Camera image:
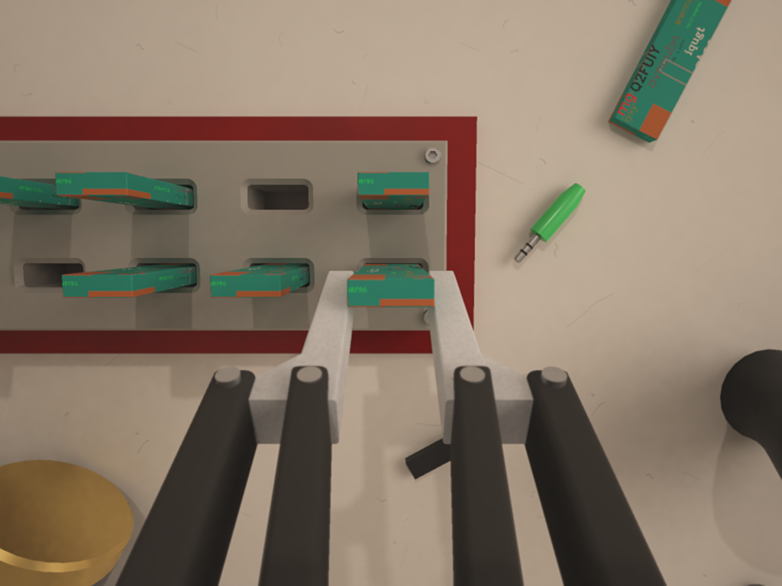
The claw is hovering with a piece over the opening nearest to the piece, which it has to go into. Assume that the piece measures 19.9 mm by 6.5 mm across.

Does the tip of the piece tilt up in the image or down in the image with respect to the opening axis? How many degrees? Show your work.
Tip at (391, 273)
50 mm back along its center line: (391, 284)
If it were straight, that would be at (391, 284)
The difference has a component of 0.0 px down in the image
At about 3.72 px/mm, that's 0.0 / 3.72 = 0.0 mm
Its tail end leans asin(0.0 / 50) = 0° that way
Final answer: 0°

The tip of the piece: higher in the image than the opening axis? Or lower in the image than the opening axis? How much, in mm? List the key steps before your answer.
Tip at (391, 273), opening at (392, 275)
Gap along the axis ≈ 1.6 mm
Pushed straight in, it lands at (391, 272)
Its miss has a component of 2.8 px up in the image
Scale that way ≈ 2.72 px/mm
Offset = 2.8 / 2.72 = 1.0 mm
Final answer: 1.0 mm higher
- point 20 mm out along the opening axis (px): (393, 279)
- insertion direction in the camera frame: [0.00, -0.10, 0.99]
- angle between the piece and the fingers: 24°
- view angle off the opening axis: 4°
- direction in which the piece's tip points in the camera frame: [0.00, -0.10, 0.99]
